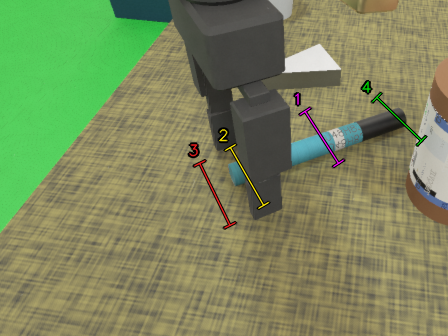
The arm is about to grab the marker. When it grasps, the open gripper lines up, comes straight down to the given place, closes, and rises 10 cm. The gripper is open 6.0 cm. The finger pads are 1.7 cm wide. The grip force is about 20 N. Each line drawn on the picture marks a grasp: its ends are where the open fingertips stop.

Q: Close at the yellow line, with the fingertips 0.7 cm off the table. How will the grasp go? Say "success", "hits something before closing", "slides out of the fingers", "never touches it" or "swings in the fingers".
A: success
